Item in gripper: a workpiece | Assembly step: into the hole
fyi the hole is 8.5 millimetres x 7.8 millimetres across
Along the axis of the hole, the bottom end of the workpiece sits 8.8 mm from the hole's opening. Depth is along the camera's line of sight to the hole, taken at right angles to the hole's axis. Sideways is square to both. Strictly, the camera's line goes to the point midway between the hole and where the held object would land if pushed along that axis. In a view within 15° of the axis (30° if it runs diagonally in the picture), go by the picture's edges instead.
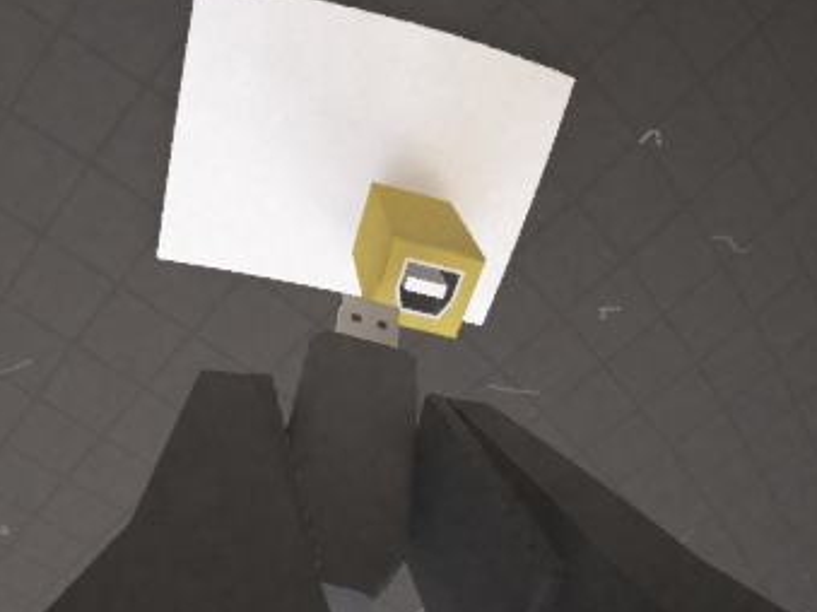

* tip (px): (365, 320)
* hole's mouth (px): (426, 290)
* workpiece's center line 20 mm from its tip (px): (352, 412)
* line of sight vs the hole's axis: 30 degrees
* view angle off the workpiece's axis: 33 degrees
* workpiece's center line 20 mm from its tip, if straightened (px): (383, 406)
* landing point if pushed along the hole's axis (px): (359, 291)

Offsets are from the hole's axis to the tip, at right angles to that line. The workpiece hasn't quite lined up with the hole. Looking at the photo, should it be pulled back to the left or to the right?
It should be pulled back to the right.

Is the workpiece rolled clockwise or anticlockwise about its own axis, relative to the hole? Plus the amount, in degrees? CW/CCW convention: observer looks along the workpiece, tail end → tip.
2 degrees anticlockwise
